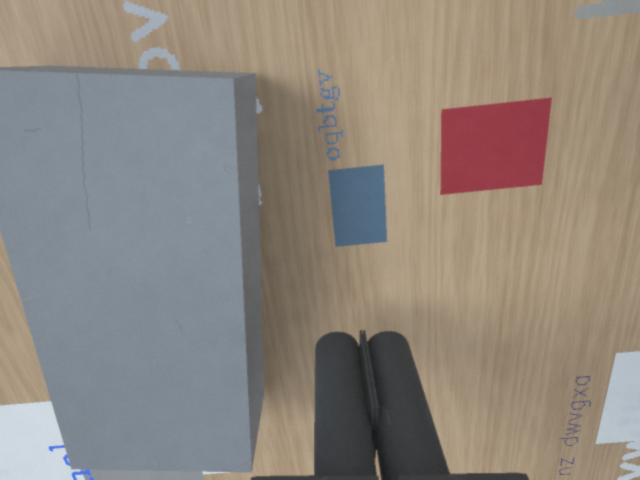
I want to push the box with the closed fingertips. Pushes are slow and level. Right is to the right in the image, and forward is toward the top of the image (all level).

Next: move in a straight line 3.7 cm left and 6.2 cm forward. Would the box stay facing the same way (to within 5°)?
No
